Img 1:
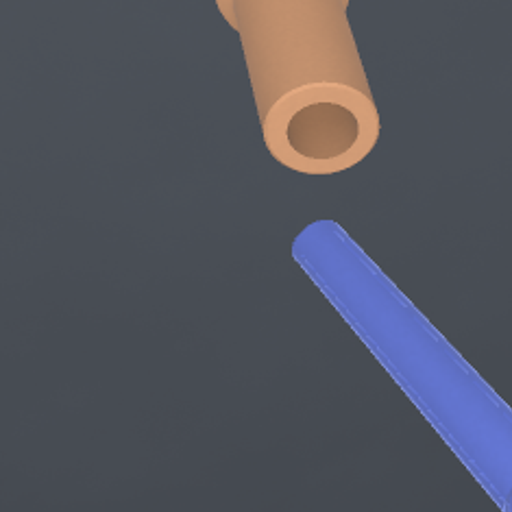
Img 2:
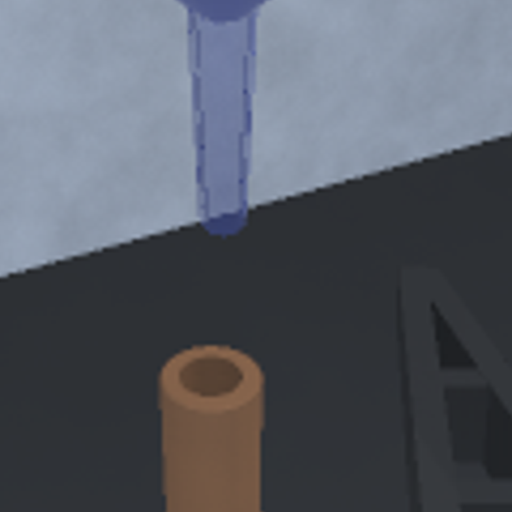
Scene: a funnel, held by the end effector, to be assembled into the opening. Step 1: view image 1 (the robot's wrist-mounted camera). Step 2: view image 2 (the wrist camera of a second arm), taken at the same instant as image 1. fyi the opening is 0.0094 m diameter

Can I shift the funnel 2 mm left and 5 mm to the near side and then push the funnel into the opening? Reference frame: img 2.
Not yet. Swing the funnel's rear end 22° to the far side, pivoting on its tip. Then make that move, and slide it straight in.
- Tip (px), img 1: (316, 241)
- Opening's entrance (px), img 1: (323, 131)
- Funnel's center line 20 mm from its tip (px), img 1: (410, 348)
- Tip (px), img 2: (222, 216)
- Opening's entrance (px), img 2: (210, 376)
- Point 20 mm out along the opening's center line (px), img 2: (209, 265)
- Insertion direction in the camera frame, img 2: [-0.04, 0.87, 0.49]
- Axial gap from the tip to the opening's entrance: 25 mm
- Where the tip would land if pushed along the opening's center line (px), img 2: (223, 354)
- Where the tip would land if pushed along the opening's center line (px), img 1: (285, 117)
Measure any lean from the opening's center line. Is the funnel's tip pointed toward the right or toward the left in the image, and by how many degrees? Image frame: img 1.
Toward the left, 21°
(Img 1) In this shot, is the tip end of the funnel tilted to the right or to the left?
It's tilted to the left.
